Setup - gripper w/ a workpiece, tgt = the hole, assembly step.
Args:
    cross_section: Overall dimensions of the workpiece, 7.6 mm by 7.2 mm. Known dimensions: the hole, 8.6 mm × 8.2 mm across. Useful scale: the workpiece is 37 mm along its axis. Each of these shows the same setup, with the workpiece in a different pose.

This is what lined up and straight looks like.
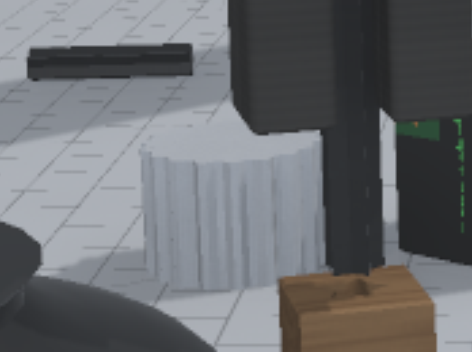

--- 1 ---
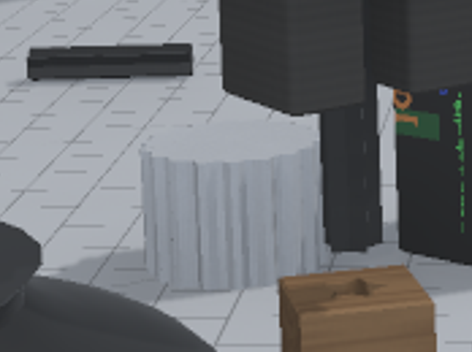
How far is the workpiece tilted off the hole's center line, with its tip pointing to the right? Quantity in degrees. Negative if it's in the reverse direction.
0
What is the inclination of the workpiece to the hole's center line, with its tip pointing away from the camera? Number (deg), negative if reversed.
0
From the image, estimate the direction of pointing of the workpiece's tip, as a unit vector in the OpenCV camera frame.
[0.03, 0.99, 0.14]
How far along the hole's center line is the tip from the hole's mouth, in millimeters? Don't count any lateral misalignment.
5.4 mm

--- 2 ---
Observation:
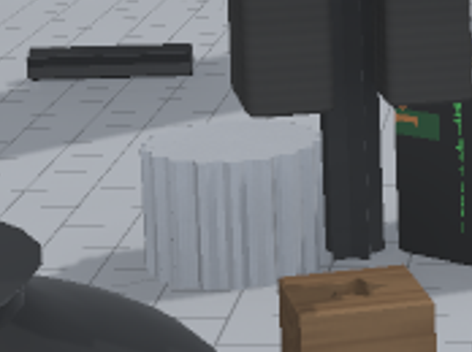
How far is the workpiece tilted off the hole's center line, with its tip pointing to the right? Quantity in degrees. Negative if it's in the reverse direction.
0
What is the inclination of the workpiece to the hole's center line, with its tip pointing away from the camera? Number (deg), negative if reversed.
0
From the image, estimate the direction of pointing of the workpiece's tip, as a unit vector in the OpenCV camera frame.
[0.03, 0.99, 0.14]
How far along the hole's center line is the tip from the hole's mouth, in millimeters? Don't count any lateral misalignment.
4.5 mm

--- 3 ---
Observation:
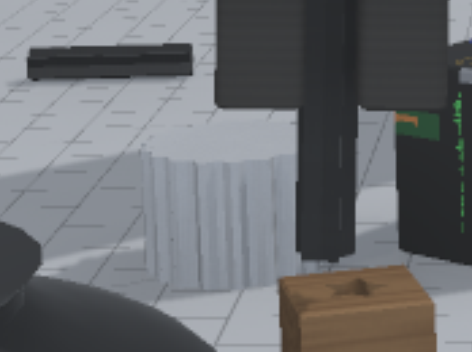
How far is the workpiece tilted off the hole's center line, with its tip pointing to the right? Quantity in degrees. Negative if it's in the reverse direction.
-3
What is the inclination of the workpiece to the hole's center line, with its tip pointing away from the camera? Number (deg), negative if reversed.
-1
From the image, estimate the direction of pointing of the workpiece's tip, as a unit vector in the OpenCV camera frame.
[-0.03, 0.99, 0.12]
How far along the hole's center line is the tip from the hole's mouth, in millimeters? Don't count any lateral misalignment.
5.4 mm

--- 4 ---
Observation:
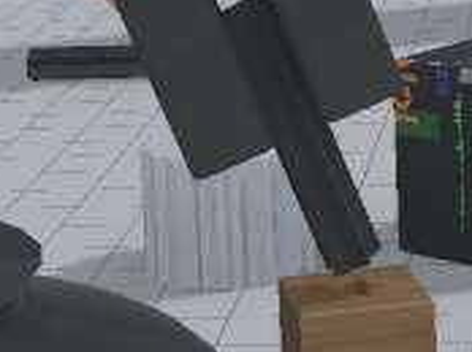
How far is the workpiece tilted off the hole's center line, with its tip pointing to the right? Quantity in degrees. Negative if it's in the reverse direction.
20
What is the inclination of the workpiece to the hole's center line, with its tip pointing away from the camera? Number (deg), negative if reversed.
4
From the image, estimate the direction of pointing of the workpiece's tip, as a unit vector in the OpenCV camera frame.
[0.36, 0.91, 0.21]
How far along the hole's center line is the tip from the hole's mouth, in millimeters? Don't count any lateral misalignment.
3.3 mm

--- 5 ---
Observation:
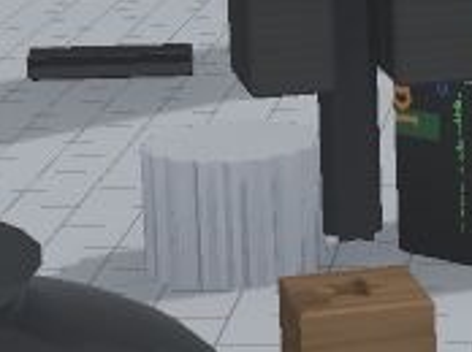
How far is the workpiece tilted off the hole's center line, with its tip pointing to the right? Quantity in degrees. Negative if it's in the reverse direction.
0
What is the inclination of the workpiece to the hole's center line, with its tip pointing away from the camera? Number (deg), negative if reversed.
0
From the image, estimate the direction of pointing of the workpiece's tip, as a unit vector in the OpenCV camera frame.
[0.03, 0.99, 0.14]
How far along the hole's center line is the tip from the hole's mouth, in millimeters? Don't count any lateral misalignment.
7.3 mm

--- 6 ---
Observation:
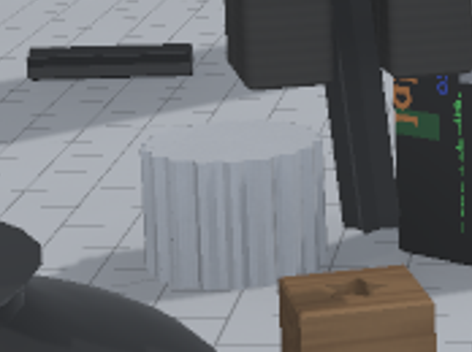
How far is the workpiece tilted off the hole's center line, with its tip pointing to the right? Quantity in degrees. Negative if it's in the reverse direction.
5
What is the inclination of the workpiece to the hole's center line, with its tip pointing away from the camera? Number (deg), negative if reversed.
1
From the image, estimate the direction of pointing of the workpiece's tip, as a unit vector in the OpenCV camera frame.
[0.12, 0.98, 0.16]
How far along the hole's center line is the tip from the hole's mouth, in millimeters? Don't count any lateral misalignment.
8.5 mm

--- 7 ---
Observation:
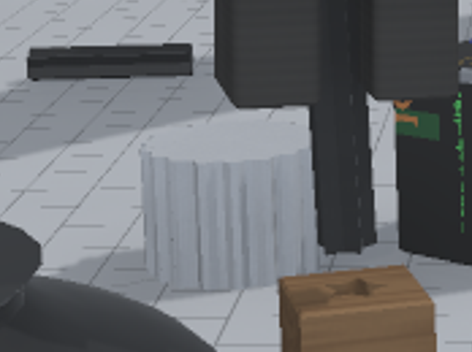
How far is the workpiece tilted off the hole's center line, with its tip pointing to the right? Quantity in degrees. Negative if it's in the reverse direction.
2
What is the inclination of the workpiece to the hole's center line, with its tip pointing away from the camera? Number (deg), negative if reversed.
0
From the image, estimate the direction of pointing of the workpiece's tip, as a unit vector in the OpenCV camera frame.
[0.06, 0.99, 0.14]
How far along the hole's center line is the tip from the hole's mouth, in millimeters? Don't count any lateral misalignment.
5.8 mm
